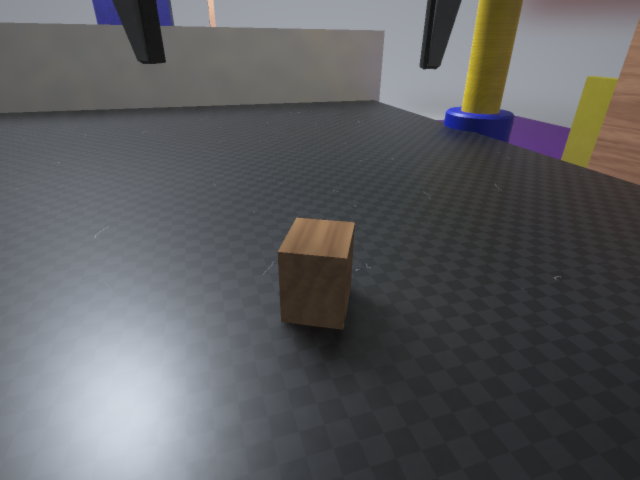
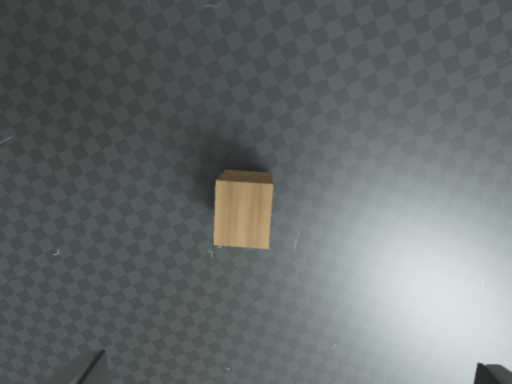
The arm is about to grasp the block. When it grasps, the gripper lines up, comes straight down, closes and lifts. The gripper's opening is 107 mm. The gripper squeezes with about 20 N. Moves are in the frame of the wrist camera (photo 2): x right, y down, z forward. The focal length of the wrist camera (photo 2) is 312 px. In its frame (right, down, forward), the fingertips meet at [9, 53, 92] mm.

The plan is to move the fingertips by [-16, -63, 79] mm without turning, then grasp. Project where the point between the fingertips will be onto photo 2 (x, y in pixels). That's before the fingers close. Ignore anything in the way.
[242, 174]

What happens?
It's held firmly, and lifts cleanly.
